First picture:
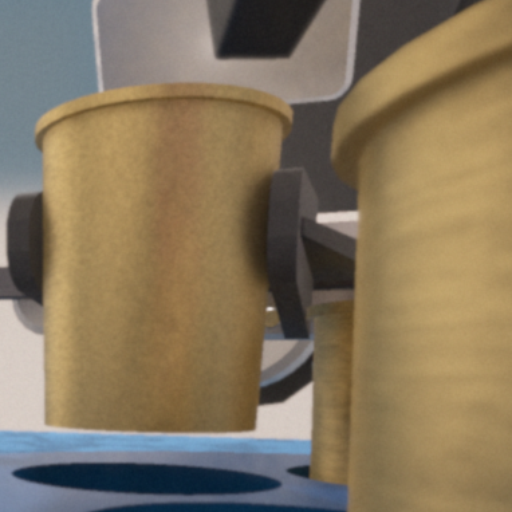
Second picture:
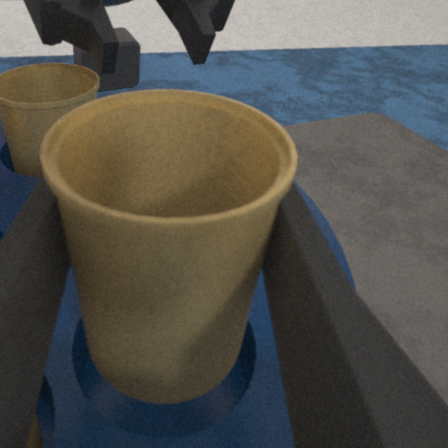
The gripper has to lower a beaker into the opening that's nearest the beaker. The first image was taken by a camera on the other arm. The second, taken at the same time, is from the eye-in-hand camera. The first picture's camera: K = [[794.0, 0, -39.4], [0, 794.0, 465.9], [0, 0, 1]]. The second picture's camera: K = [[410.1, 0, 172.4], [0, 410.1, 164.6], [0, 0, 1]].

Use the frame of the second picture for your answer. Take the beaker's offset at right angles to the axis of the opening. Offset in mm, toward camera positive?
2.4 mm
